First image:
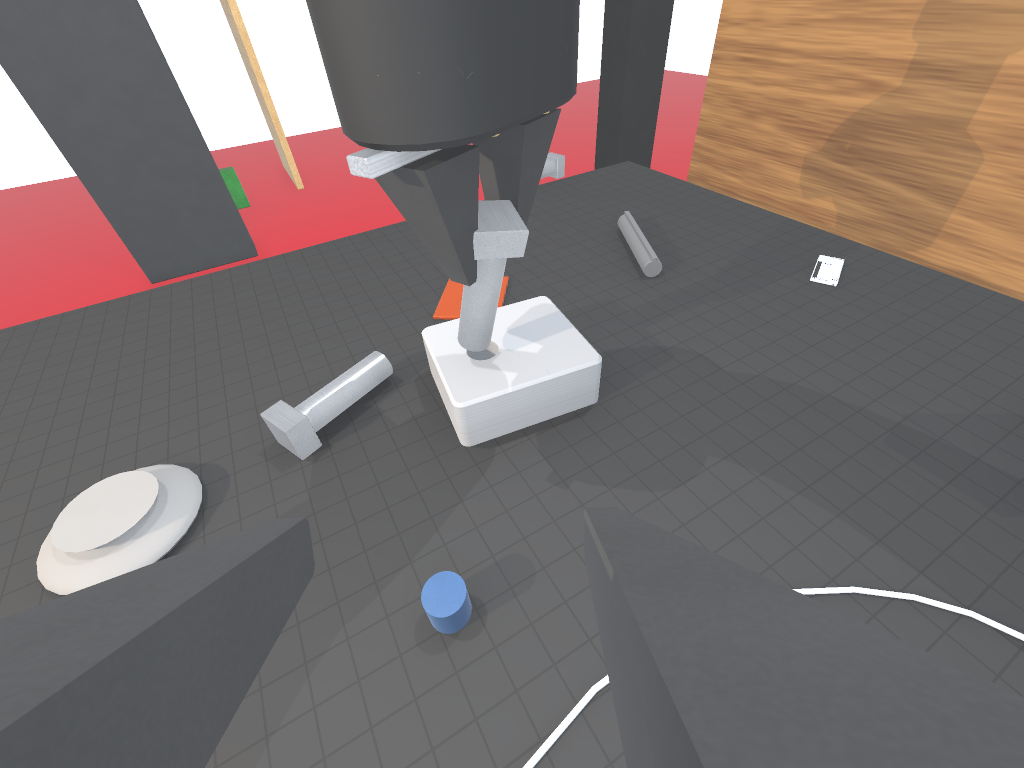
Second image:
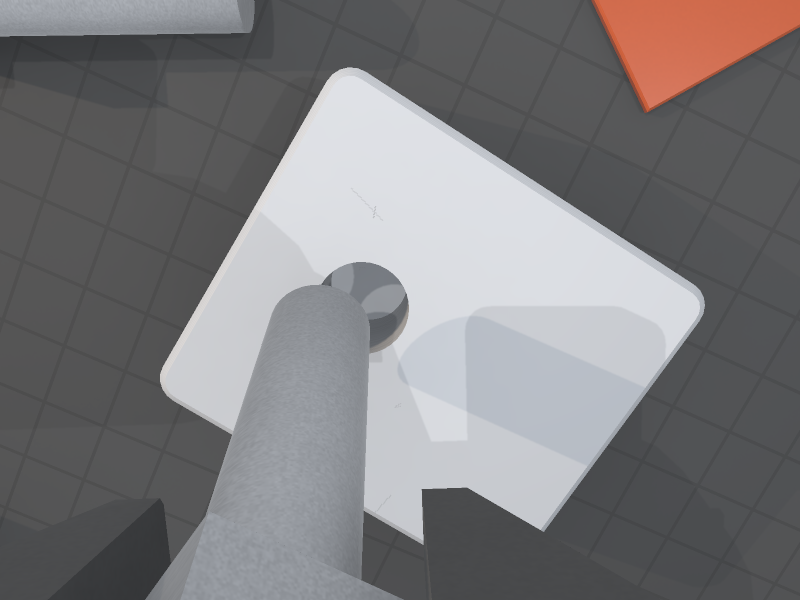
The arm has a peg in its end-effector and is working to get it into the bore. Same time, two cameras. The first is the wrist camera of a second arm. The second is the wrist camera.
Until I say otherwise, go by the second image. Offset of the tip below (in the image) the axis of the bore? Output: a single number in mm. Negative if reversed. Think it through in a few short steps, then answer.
Tip at (319, 330), bore at (361, 308)
Gap along the axis ≈ 13.0 mm
Pushed straight in, it lands at (327, 315)
Its miss has a component of 6.8 px toward the bottom of the picture
Scale that way ≈ 4.76 px/mm
Offset = 6.8 / 4.76 = 1.4 mm
Final answer: 1.4

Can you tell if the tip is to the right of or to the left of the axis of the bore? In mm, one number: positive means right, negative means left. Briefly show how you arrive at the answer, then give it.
Tip at (319, 330), bore at (361, 308)
Gap along the axis ≈ 13.0 mm
Pushed straight in, it lands at (327, 315)
Its miss has a component of 34.6 px left
Scale that way ≈ 4.86 px/mm
Offset = 34.6 / 4.86 = 7.1 mm
Final answer: -7.1

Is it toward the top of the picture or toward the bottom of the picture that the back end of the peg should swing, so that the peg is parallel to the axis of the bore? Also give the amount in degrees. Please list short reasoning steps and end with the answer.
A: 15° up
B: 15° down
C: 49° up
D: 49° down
Tip at (319, 330)
50 mm back along its center line: (283, 535)
If it were straight, that would be at (265, 435)
The difference has a component of 107.5 px toward the bottom of the picture
At about 8.08 px/mm, that's 107.5 / 8.08 = 13.3 mm
Its back end leans asin(13.3 / 50) = 15° that way, so its tip points toward the top of the picture
Final answer: A

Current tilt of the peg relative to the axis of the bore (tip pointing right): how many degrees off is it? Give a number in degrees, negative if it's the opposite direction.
-1
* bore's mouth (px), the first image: (482, 349)
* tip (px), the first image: (474, 339)
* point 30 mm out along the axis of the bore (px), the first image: (476, 307)
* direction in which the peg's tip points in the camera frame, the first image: [-0.17, 0.62, 0.76]
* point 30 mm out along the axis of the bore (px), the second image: (351, 346)
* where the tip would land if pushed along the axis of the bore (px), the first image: (476, 357)

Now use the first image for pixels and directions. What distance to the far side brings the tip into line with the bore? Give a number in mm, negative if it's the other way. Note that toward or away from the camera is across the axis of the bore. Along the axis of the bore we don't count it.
6.1

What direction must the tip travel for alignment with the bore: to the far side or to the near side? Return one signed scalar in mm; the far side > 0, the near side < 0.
6.1
